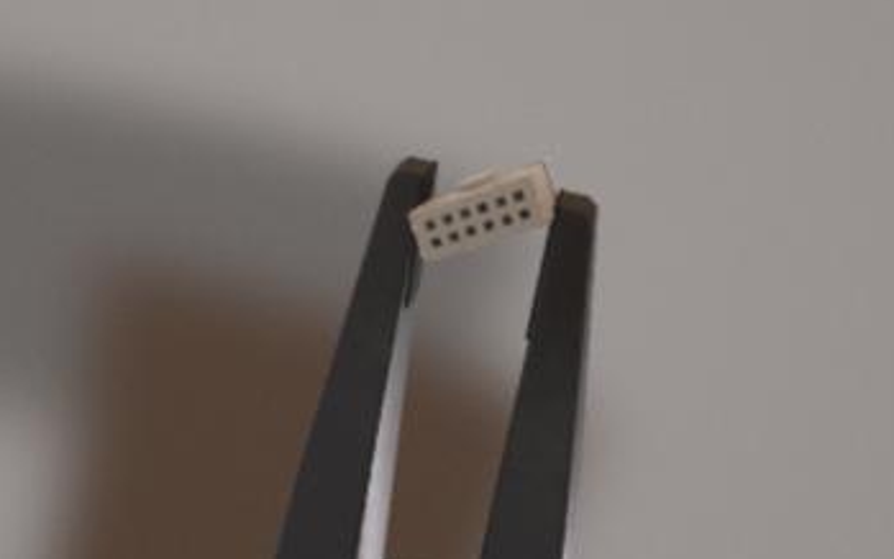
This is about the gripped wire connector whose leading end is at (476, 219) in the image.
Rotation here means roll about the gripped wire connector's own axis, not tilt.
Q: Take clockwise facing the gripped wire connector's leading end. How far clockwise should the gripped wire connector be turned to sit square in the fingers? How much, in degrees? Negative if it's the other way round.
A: 31
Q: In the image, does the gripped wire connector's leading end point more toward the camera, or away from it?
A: Toward
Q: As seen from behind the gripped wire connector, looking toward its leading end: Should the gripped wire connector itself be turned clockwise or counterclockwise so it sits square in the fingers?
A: Counterclockwise
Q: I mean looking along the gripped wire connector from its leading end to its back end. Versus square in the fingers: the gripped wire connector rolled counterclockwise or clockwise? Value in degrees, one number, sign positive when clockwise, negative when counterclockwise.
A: -31
